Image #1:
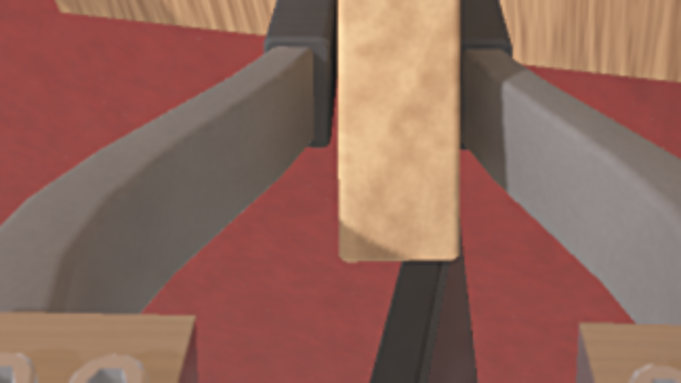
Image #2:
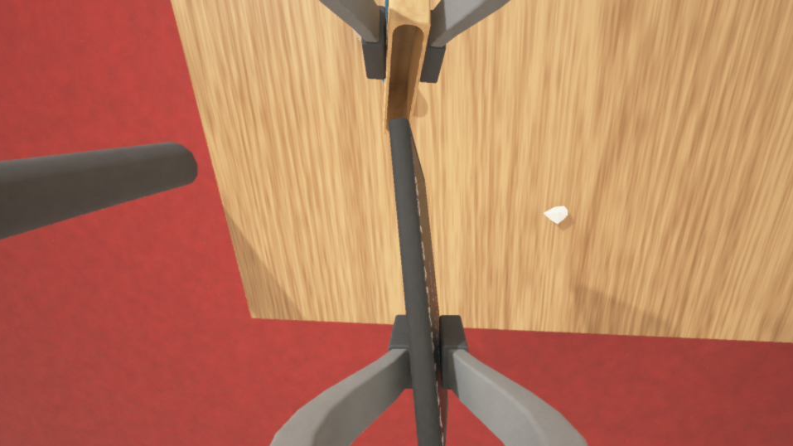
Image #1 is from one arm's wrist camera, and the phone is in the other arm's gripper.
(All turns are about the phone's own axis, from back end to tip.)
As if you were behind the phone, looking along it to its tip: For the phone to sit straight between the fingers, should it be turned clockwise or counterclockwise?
Clockwise

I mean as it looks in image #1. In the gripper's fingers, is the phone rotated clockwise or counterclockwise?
Clockwise

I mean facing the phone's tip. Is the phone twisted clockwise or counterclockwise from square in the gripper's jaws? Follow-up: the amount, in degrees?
Clockwise, 5°
